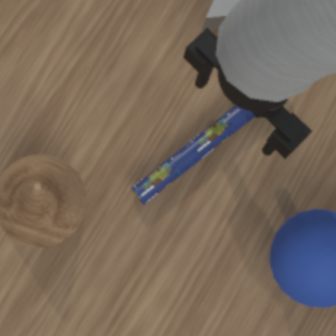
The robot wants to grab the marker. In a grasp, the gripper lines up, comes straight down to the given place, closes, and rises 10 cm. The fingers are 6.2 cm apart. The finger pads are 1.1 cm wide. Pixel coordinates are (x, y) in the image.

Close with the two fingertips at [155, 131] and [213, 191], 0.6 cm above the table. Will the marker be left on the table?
No
